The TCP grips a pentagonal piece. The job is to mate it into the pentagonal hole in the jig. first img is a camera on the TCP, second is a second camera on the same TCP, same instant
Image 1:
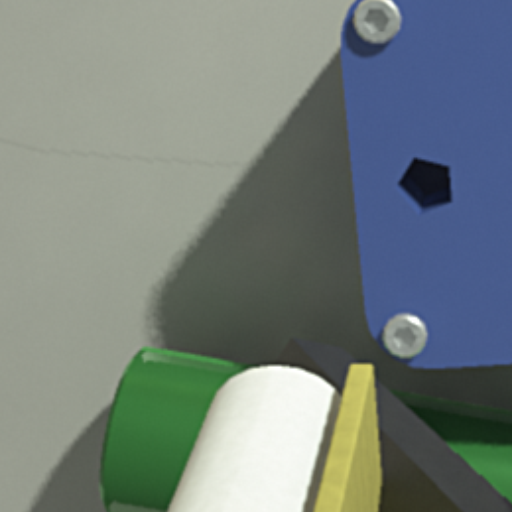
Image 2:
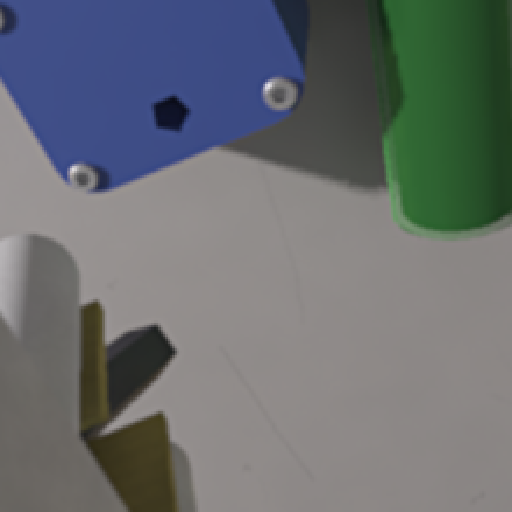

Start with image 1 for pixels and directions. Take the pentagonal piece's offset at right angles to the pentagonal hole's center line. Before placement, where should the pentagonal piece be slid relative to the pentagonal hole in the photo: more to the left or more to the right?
It should be slid more to the right.

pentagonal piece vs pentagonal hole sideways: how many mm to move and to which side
6.5 mm, right

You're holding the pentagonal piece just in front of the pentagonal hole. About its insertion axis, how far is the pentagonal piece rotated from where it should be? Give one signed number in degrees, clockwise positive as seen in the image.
+3°

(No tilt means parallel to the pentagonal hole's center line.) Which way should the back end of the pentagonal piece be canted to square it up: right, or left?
It should be canted left.

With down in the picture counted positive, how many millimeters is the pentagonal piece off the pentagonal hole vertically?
5.6 mm
